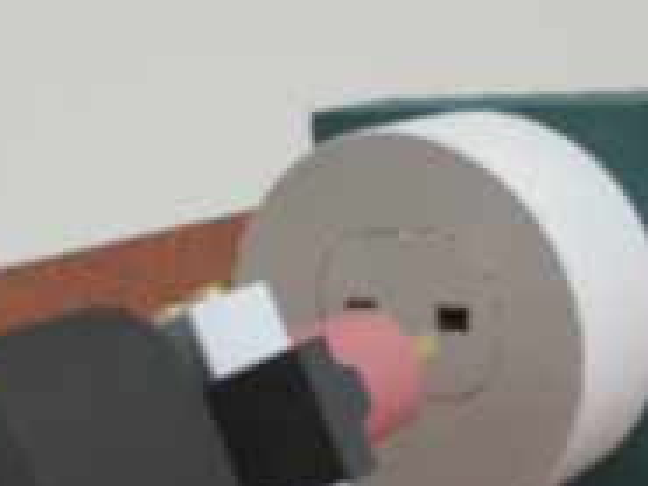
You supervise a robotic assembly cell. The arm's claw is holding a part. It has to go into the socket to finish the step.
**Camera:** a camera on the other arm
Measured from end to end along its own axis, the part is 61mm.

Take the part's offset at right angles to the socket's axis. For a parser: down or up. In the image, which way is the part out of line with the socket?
down
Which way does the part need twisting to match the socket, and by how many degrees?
Clockwise, 23°
